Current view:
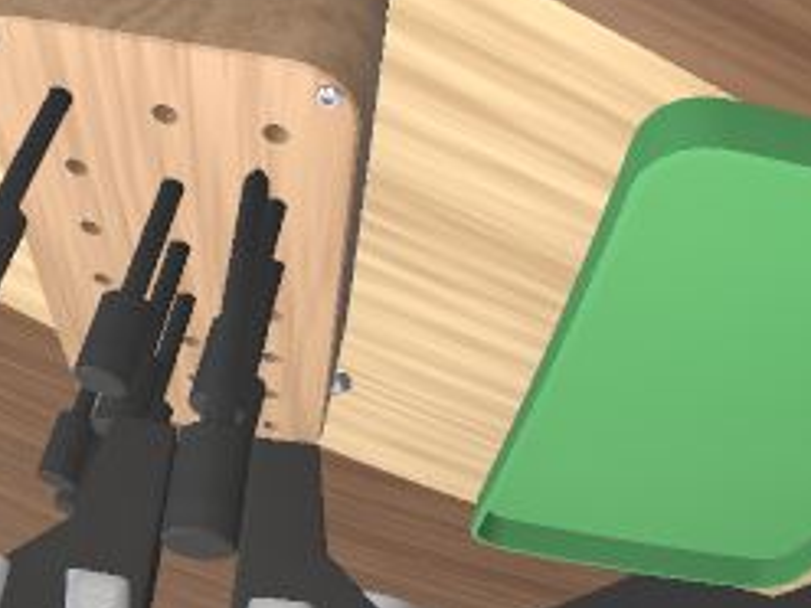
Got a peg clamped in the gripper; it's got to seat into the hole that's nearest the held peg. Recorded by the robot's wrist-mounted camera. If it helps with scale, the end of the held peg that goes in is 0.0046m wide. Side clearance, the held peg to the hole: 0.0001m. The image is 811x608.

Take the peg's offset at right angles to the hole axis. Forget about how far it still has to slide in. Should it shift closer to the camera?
Yes
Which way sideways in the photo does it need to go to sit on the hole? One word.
right
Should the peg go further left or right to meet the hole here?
right
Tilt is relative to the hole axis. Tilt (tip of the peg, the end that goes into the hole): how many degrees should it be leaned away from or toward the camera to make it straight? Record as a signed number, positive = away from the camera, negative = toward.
-7°
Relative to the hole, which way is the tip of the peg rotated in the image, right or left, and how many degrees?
Left, 5 degrees
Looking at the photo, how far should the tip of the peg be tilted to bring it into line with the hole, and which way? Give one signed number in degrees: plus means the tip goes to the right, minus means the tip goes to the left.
5°
